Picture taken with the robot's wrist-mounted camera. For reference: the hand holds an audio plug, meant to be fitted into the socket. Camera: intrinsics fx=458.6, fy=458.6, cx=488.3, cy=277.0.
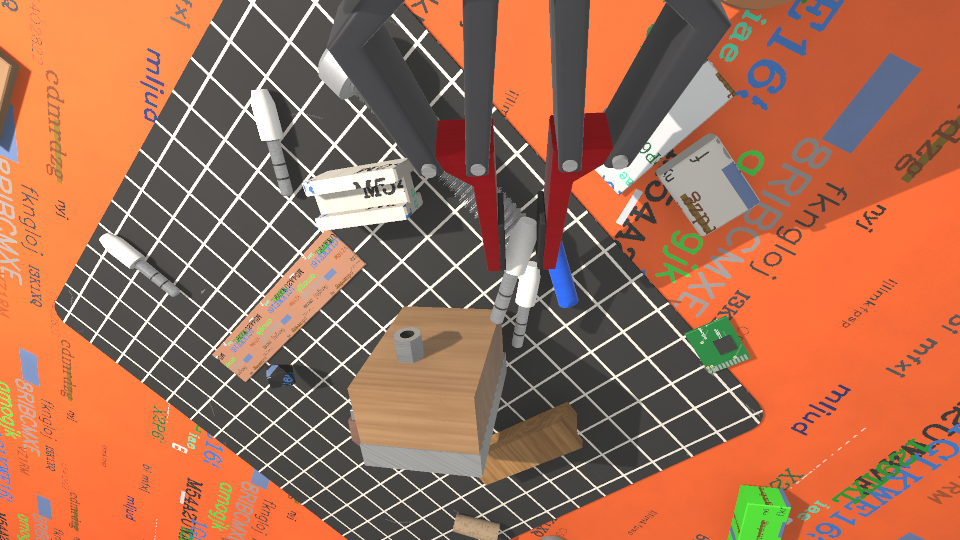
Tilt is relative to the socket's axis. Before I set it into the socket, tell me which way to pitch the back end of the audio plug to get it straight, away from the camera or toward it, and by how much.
Away from the camera by 9°
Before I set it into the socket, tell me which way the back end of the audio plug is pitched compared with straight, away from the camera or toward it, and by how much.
Toward the camera by 9°
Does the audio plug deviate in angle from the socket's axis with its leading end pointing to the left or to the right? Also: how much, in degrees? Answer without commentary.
17 deg left
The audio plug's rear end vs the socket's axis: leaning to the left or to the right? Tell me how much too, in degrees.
17 deg right
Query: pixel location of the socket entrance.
[407, 334]
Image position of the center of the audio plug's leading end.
[495, 321]
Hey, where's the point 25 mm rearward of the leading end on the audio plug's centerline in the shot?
[510, 278]
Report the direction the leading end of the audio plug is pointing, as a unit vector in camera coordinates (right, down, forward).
[-0.24, 0.82, 0.52]
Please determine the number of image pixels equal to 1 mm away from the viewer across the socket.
1.1
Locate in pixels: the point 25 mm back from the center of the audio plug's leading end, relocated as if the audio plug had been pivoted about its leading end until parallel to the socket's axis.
[492, 273]
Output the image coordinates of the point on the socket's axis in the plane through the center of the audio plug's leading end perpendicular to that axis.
[405, 326]
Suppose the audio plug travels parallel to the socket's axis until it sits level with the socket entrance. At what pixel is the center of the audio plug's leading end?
[496, 328]
